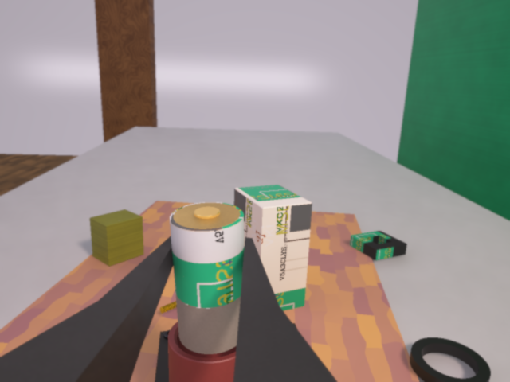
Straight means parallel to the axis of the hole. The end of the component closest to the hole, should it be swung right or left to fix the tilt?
It should be swung left.

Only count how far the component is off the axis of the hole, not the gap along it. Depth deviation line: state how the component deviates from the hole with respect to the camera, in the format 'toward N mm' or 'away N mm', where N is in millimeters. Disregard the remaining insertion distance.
toward 5 mm

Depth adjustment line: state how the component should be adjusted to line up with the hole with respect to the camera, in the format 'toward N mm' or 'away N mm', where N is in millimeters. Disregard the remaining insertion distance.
away 5 mm

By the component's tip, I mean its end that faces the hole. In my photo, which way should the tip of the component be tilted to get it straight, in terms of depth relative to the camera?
Toward the camera

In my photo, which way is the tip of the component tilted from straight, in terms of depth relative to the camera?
Away from the camera

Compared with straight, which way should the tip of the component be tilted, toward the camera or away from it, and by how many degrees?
Toward the camera, 4°
